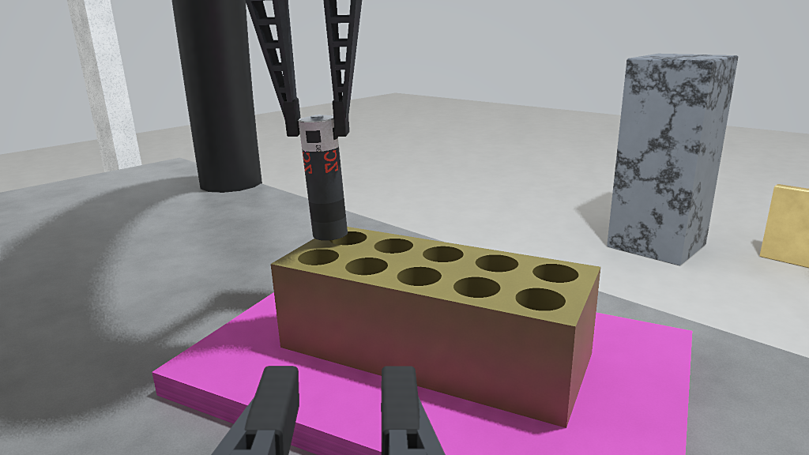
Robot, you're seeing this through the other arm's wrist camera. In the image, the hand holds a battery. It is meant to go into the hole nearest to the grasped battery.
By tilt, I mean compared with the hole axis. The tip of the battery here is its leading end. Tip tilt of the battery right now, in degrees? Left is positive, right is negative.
-2°

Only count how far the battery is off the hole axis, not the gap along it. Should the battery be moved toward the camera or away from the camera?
away from the camera

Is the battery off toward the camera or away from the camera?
toward the camera

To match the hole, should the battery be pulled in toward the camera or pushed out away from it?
Pushed out

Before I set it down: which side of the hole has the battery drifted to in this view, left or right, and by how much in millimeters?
Left, 10.5 millimeters

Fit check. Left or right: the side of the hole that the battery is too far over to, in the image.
Left
